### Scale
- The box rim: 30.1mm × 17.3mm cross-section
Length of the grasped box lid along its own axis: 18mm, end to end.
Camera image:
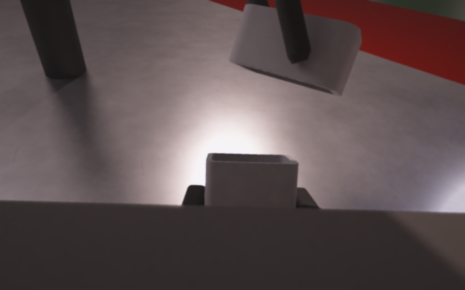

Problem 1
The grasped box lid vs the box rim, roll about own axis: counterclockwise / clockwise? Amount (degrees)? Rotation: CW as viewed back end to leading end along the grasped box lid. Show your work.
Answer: Across its leading end, its midline runs from [237, 65] to [339, 94]
Matched to the box rim, that would run from [232, 62] to [335, 95]
So it's rolled about 27° clockwise
So: 27 degrees clockwise
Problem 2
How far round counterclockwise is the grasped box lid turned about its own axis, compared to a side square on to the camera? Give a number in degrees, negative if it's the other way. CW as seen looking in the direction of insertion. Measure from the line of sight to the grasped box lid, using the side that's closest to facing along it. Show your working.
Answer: Across its leading end, its midline runs from [237, 65] to [339, 94]
Square to the camera, that would run from [233, 63] to [338, 95]
So it's rolled about 17° clockwise
So: -17
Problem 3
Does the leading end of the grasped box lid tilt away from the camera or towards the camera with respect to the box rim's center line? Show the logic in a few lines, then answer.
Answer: If it were straight, the grasped box lid would be seen about 95° from end-on
It's seen about 94° from end-on
Its back end leans 95 - 94 = 1° towards the camera, so its leading end points away from the camera
So: Away
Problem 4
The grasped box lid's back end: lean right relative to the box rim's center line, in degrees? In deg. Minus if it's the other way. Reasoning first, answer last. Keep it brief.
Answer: Leading end at [284, 78]
10 mm back along its center line: [295, 48]
If it were straight, that would be at [286, 47]
The difference has a component of 8.6 px right
At about 3.19 px/mm, that's 8.6 / 3.19 = 2.7 mm
Its back end leans asin(2.7 / 10) = 16° that way, so its leading end points left
So: 16
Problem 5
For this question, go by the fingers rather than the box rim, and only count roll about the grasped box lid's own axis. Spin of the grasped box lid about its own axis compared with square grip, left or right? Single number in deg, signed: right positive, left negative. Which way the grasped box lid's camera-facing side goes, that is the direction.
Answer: -27
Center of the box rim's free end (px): [250, 157]
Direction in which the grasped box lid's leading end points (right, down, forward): [-0.29, 0.94, 0.18]
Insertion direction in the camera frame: [-0.03, 0.99, 0.12]
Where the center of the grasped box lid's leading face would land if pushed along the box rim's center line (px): [280, 160]
